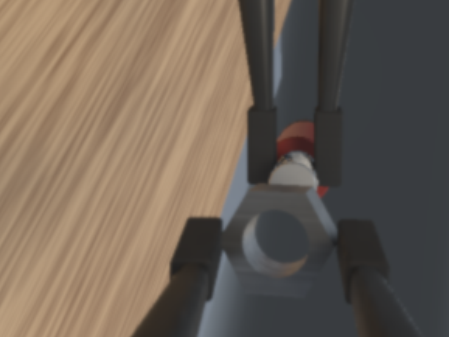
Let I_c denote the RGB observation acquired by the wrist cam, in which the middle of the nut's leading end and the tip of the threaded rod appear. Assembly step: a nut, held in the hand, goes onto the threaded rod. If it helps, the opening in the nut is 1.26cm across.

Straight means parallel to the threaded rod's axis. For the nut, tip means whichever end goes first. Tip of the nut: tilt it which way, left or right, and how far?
6° to the left
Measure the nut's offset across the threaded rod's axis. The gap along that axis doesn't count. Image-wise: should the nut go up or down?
Up
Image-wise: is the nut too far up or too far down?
Too far down
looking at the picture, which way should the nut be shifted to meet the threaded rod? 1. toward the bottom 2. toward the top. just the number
2
